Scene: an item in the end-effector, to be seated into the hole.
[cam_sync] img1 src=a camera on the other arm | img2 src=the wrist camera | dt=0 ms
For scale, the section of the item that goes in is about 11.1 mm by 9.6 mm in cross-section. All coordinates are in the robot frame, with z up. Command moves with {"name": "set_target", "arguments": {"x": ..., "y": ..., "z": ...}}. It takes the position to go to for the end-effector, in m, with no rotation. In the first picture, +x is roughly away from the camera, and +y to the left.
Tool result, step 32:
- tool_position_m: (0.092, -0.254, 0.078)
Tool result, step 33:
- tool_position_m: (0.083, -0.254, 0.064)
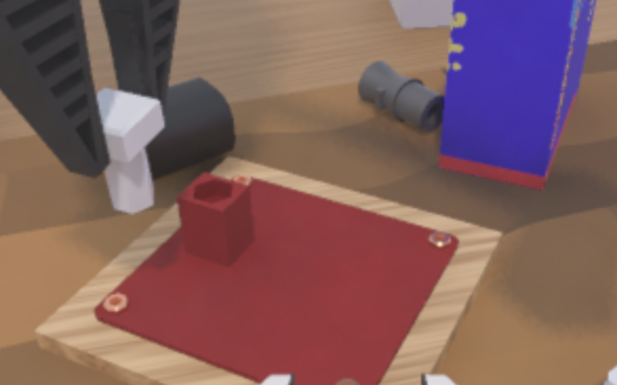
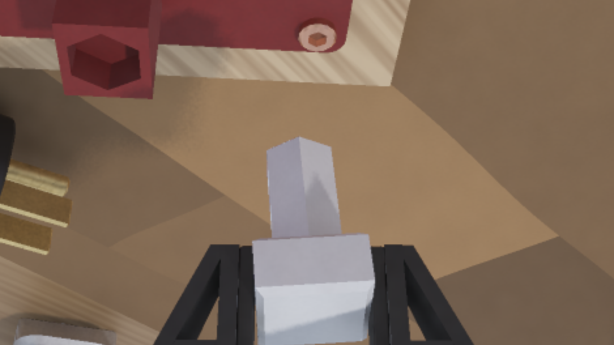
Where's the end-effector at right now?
(0.083, -0.254, 0.064)
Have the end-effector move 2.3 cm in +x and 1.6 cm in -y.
{"name": "set_target", "arguments": {"x": 0.106, "y": -0.270, "z": 0.064}}
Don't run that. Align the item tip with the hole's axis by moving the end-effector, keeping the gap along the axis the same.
{"name": "set_target", "arguments": {"x": 0.108, "y": -0.271, "z": 0.064}}
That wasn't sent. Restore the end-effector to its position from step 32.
{"name": "set_target", "arguments": {"x": 0.092, "y": -0.254, "z": 0.078}}
